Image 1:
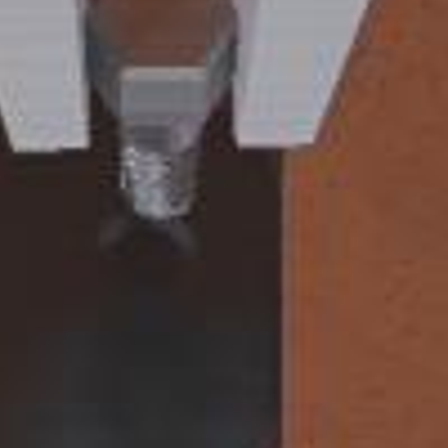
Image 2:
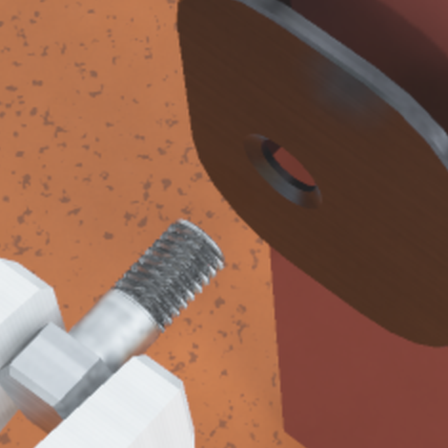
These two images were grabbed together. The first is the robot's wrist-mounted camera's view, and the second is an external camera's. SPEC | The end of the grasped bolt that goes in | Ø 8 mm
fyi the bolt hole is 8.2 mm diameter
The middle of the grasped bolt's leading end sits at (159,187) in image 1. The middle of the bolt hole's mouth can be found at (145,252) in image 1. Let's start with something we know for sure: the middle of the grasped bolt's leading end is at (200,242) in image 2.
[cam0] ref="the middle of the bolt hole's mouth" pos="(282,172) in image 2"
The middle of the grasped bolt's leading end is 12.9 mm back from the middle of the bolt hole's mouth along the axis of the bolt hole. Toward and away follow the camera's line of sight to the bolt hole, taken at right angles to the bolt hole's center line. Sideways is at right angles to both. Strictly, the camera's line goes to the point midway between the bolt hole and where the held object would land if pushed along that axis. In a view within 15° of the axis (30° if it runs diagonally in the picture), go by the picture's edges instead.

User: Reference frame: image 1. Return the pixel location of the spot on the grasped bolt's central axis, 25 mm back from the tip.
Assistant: (161,32)
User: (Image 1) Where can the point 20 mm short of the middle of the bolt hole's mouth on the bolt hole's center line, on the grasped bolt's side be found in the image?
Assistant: (145,147)
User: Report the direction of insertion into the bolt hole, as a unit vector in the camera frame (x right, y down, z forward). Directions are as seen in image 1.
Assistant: [0.01, 0.43, 0.90]
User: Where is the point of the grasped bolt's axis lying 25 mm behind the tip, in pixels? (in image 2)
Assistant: (54,397)
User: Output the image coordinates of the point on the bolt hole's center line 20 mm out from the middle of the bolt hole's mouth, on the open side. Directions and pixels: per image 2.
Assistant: (170,293)
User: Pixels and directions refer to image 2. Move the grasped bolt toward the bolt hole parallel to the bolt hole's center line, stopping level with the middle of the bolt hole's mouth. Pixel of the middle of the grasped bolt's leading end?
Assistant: (272,165)
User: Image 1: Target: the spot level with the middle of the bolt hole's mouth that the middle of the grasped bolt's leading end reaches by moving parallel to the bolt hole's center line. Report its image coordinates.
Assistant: (158,252)
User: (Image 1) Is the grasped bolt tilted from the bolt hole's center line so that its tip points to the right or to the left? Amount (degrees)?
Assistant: right, 0.1 deg
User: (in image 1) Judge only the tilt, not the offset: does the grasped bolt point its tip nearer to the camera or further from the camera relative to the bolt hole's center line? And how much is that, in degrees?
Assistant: further, 1.4 deg
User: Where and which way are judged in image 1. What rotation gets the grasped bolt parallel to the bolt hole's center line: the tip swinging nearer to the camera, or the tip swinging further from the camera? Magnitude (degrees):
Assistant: nearer, 1.4 deg
